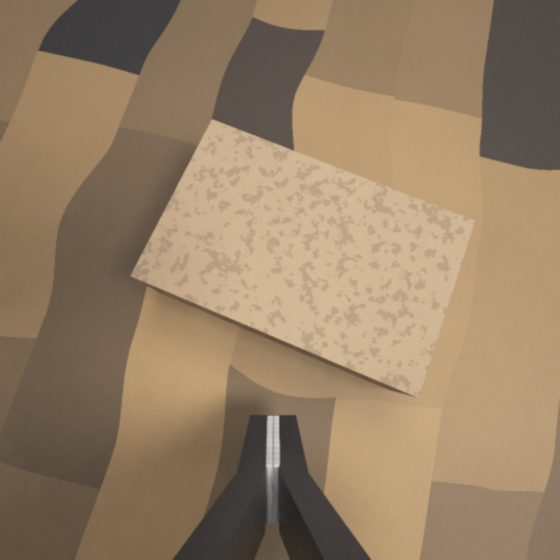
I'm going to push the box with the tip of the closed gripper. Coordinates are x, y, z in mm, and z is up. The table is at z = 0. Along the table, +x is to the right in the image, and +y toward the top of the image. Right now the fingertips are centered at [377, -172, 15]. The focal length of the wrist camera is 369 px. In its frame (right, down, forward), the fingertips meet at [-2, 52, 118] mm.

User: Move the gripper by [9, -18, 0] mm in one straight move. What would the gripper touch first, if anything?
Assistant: Nothing

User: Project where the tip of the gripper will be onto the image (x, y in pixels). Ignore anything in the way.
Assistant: [301, 503]
